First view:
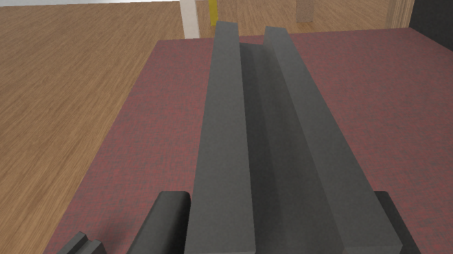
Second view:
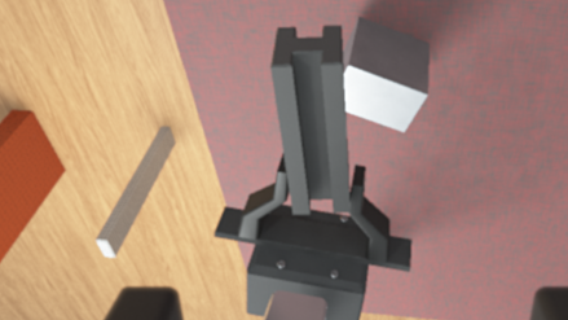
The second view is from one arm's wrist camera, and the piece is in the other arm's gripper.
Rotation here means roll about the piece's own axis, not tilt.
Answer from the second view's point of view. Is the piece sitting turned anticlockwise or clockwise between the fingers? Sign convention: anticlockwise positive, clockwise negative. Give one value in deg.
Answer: +9
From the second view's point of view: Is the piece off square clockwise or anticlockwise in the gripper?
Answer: anticlockwise
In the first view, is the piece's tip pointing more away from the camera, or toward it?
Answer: away
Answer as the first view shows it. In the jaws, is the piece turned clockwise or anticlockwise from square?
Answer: clockwise
